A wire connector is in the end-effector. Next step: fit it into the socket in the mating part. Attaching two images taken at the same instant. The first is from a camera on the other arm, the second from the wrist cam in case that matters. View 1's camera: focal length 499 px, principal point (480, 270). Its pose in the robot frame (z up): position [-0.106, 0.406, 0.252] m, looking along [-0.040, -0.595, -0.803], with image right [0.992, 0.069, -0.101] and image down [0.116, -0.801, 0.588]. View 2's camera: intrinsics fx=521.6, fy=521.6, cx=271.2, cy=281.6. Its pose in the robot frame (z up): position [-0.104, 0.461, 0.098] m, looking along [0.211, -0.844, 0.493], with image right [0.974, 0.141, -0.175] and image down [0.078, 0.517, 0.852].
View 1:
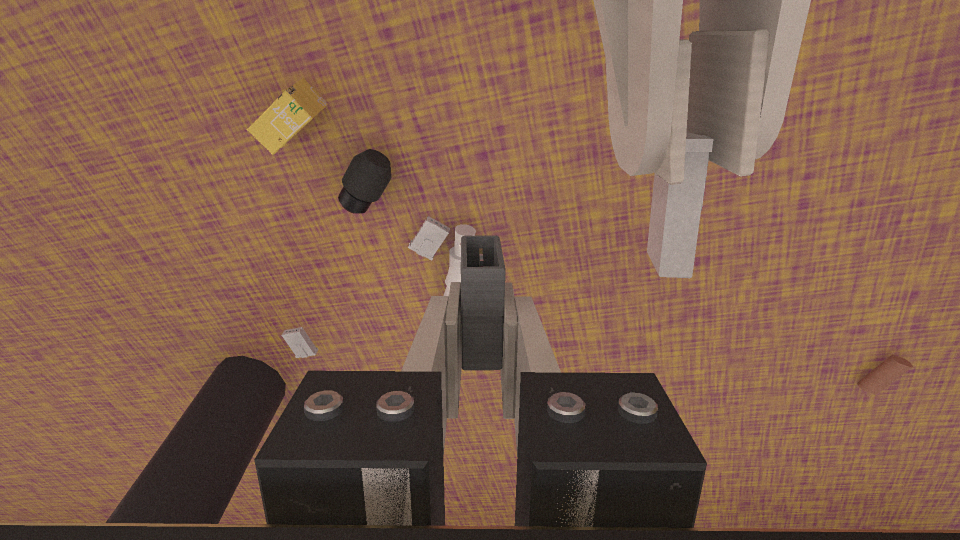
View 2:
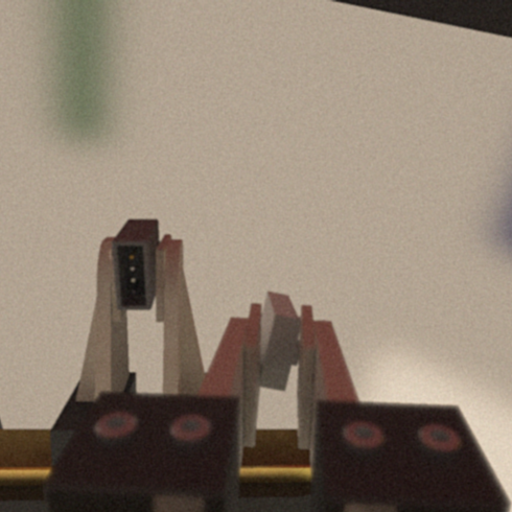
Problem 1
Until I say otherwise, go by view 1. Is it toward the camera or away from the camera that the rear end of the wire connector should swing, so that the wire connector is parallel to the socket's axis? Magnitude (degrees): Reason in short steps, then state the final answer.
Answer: Leading end at (667, 264)
10 mm back along its center line: (673, 212)
If it were straight, that would be at (676, 214)
The difference has a component of 2.1 px away from the camera
At about 1.94 px/mm, that's 2.1 / 1.94 = 1.1 mm
Its rear end leans asin(1.1 / 10) = 6° that way, so its leading end points toward the camera
Final answer: toward, 6 deg
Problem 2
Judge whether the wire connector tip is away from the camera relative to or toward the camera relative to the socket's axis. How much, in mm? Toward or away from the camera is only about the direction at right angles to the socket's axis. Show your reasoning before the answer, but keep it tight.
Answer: View 1: leading end at (667, 264), socket at (481, 250)
View 2: leading end at (271, 320), socket at (131, 276)
Let g be the gap along the axis, d the offset away from view 1's camera, and s the offset to the right in view 1
s ≈ 36.1 mm
In view 1 it looks -2.3 mm out along the axis: 0.92 g + 0.38 d - 0.07 s = -2.3
In view 2 it looks -4.4 mm out along the axis: 0.36 g - 0.91 d - 0.22 s = -4.4
Solving: g = 1.6 mm, d = -3.3 mm
Final answer: toward, 3.3 mm
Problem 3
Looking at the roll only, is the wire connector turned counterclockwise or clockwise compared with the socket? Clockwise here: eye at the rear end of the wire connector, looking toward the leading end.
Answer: clockwise
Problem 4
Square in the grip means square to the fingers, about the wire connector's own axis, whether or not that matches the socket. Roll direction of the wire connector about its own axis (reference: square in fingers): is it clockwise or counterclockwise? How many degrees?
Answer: clockwise, 11 deg
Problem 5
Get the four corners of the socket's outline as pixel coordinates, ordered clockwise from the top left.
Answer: (466, 237), (494, 236), (499, 266), (467, 266)
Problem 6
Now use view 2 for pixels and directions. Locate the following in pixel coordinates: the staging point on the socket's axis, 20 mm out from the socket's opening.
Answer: (116, 308)
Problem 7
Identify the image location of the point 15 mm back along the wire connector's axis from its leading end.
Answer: (276, 340)
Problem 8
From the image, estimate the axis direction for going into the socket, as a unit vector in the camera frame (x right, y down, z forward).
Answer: [-0.09, -0.34, 0.94]
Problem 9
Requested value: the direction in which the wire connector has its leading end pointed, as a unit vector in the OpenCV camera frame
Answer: [-0.08, -0.23, 0.97]
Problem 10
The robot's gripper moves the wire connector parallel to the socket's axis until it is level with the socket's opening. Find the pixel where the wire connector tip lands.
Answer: (270, 317)
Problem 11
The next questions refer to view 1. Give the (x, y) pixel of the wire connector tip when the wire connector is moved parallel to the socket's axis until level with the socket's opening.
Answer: (665, 273)
